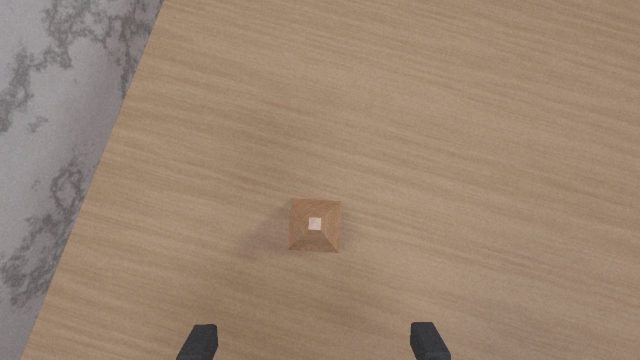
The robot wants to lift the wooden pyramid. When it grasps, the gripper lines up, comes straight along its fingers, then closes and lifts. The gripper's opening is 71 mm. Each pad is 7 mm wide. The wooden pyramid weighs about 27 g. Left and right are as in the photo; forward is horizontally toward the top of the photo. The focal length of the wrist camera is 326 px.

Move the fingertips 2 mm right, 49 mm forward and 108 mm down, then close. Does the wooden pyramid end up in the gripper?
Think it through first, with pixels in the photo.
Open fingertips: [267, 215] and [366, 214]
Their height above the table: 38 mm
Way in: clear.
The fingers overlap it by 27 mm from their tips.
Width at the pads: 21 mm
Once gripped, the pads press on it about 15° from head-on.
Weight: about 27 g
Center of mass: [314, 224]
The pads can hold that.
Answer: Yes

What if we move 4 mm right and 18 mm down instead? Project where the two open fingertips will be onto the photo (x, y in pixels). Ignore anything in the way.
[239, 321] and [406, 319]

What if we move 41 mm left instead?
[106, 336] and [300, 333]

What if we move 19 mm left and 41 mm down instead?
[203, 309] and [348, 307]

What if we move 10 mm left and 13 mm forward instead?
[192, 299] and [382, 298]
